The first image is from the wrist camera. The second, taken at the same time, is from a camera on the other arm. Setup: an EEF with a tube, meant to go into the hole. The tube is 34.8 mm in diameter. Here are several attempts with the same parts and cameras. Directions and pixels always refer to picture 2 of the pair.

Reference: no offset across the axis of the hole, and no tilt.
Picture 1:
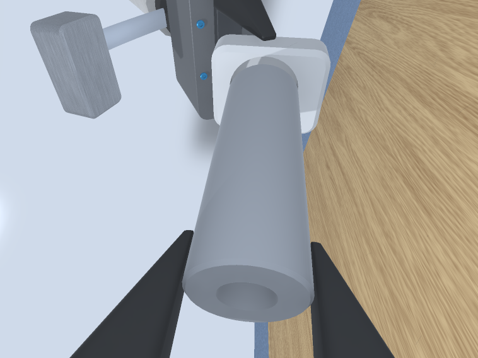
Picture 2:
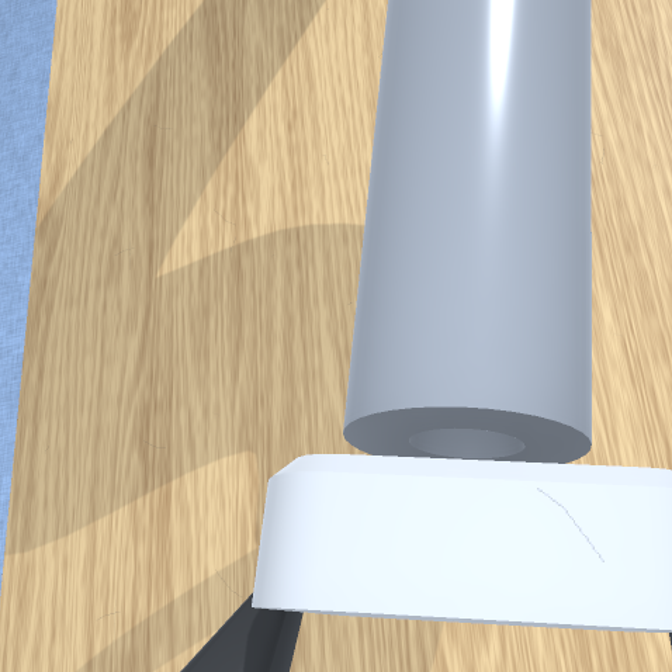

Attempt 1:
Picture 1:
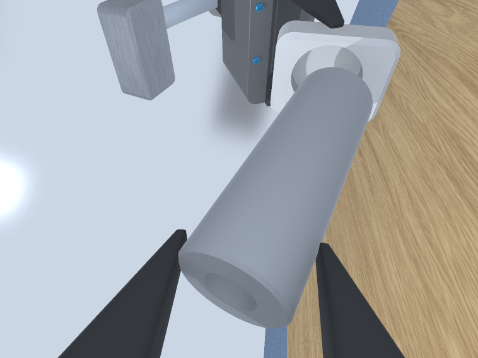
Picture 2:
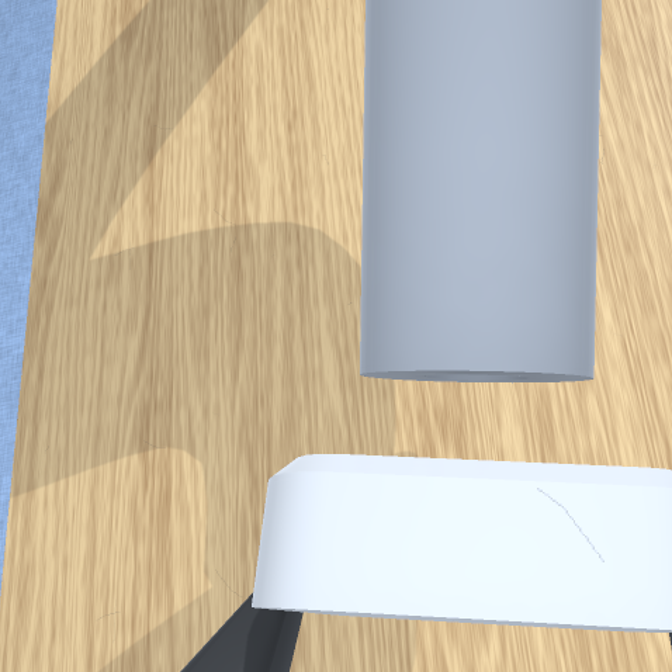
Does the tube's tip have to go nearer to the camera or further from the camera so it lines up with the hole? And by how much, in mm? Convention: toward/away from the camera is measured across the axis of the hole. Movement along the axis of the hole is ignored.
3 mm nearer
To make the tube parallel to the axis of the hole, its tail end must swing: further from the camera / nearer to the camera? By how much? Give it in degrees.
17 degrees further
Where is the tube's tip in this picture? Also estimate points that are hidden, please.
x=476, y=377
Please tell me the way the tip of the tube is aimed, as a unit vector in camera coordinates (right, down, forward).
[-0.02, 1.00, 0.01]
